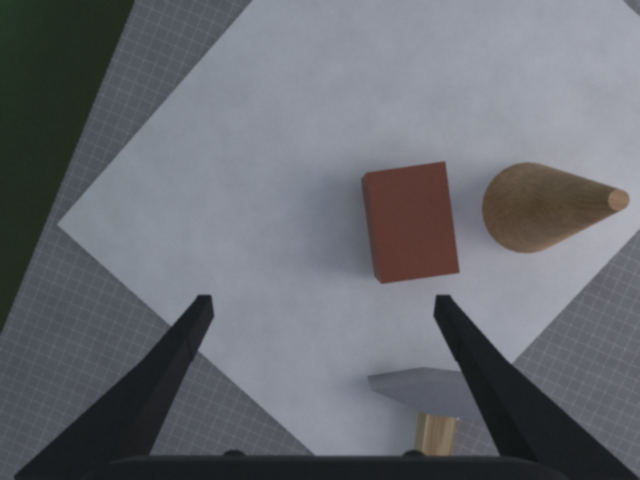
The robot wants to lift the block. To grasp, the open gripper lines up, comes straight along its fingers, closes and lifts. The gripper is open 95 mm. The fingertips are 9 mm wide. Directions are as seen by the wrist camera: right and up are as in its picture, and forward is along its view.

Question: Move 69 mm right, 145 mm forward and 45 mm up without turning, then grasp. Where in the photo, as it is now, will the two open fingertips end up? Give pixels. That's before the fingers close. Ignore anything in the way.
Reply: (347, 220) and (461, 220)

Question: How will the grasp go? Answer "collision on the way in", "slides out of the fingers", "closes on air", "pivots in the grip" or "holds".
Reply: holds
